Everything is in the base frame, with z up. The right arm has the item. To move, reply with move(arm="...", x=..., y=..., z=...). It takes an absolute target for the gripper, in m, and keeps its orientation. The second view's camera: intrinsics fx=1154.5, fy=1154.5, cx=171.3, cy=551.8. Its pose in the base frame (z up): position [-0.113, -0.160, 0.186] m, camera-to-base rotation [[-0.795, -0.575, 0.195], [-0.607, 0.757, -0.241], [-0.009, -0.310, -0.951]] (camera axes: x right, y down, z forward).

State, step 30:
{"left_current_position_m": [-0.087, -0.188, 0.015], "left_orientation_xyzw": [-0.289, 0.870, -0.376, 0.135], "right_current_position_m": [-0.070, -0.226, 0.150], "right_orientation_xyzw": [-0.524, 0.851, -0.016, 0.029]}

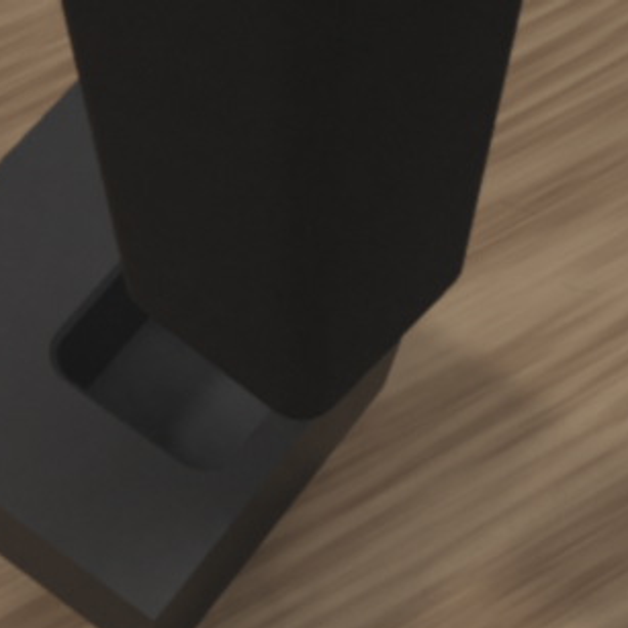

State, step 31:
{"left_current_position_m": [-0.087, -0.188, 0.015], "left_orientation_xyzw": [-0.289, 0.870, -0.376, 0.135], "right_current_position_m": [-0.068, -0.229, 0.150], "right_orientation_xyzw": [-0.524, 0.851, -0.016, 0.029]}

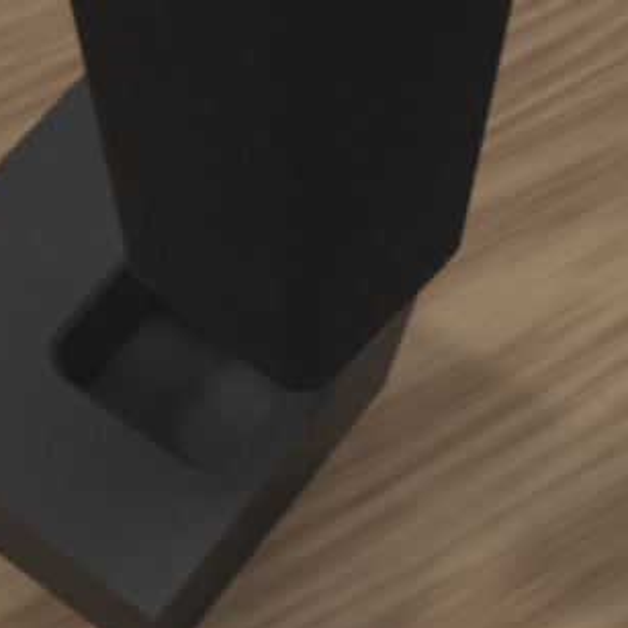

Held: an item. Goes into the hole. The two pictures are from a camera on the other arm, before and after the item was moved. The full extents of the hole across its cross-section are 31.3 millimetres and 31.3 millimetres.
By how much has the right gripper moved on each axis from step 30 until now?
[0.002, -0.003, 0.000]

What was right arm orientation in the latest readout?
[-0.524, 0.851, -0.016, 0.029]
